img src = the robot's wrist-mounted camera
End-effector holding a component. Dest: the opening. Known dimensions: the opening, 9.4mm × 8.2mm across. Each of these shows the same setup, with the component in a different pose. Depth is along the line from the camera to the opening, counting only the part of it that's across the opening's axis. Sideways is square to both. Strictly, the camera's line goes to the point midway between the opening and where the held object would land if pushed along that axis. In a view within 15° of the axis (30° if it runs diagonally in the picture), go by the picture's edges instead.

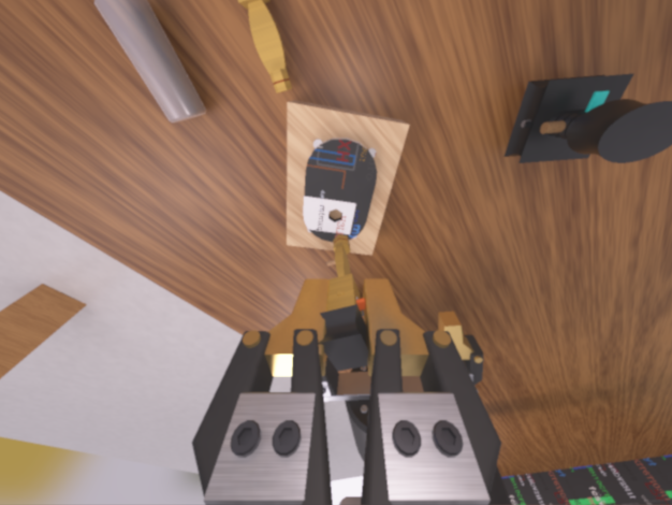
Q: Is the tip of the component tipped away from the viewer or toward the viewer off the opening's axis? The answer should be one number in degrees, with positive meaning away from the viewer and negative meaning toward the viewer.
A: -1

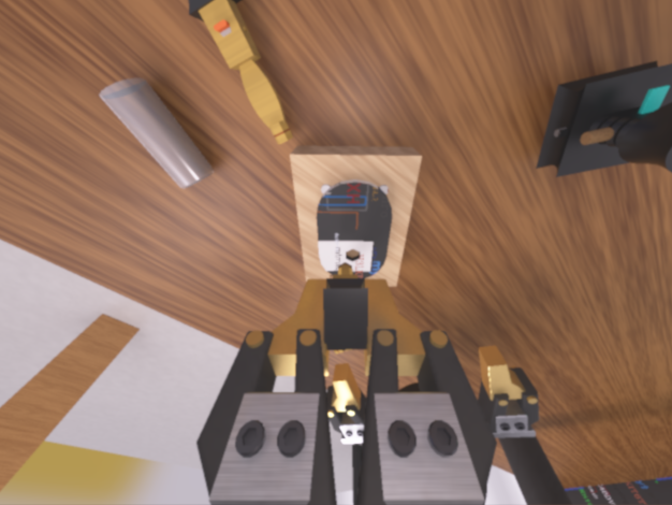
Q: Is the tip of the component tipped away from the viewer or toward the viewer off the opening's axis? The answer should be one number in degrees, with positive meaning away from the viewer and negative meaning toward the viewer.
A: +28

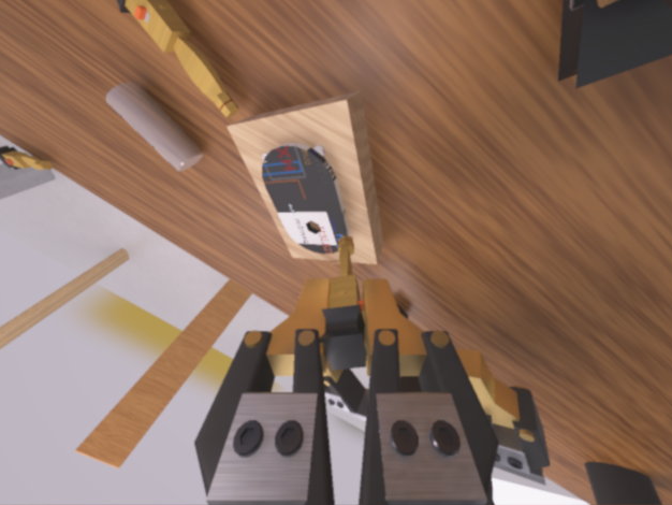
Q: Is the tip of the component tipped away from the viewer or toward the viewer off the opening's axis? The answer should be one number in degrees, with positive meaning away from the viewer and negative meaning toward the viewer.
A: +16

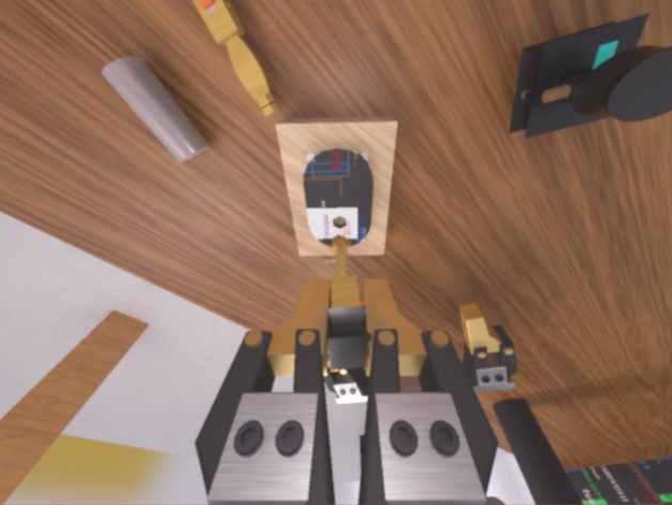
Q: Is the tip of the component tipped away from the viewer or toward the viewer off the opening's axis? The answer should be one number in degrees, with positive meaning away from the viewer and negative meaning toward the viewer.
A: 0

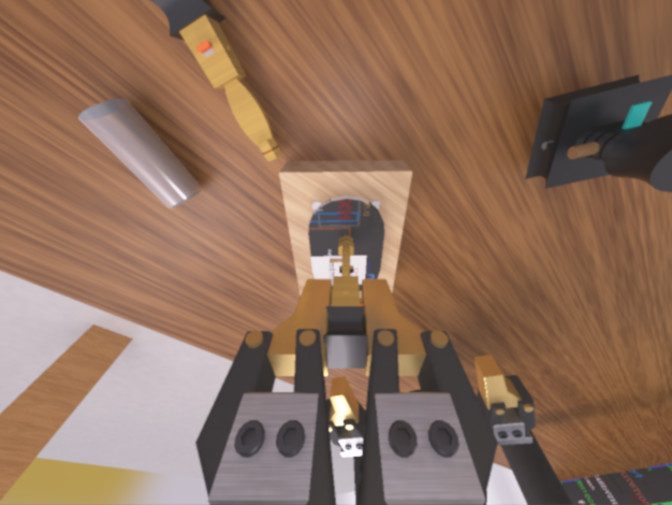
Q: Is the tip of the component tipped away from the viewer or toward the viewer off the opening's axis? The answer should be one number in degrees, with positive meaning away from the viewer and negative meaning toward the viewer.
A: 0

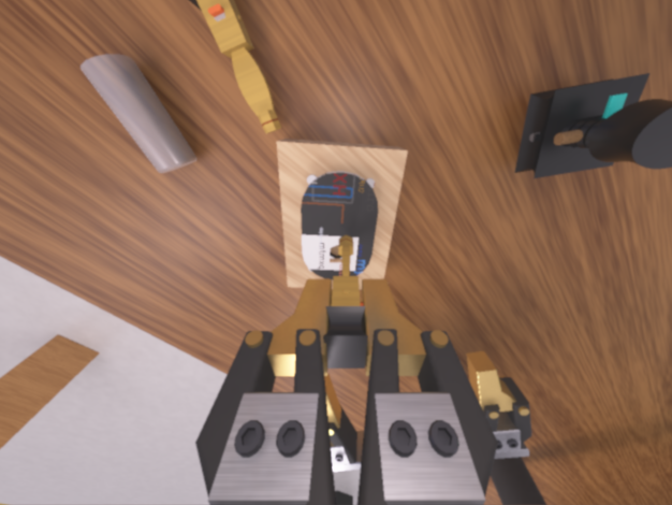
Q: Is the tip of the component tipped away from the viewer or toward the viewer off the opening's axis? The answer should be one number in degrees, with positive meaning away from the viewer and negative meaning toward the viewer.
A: -6

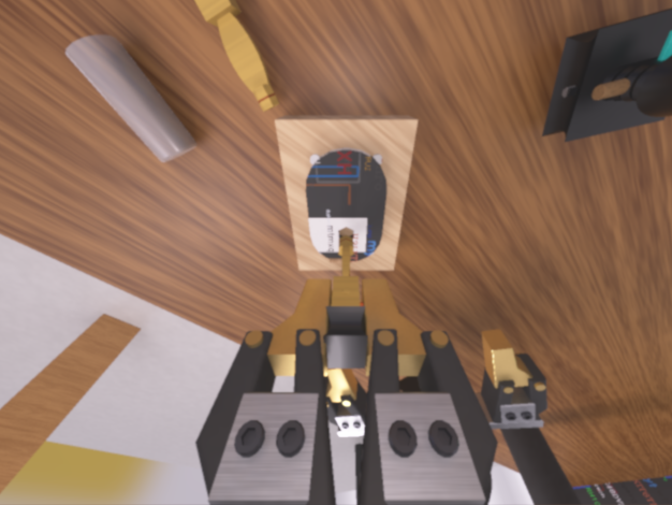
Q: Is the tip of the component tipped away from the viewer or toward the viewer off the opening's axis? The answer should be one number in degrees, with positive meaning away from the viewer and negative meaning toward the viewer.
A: 0

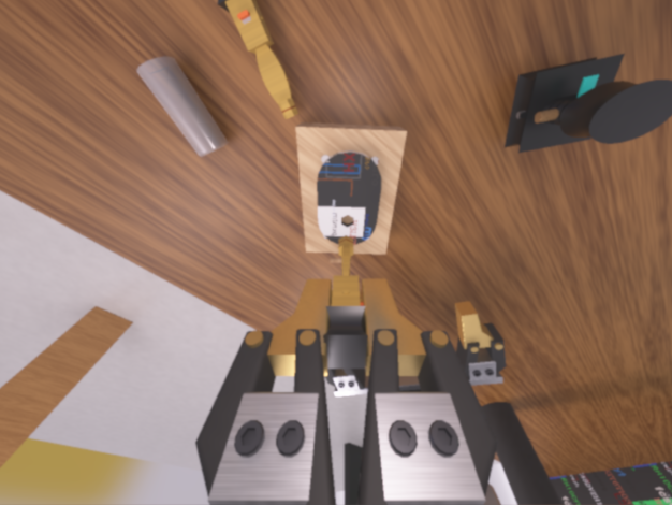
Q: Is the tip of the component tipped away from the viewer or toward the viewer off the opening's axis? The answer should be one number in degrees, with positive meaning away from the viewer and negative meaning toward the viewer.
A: 0
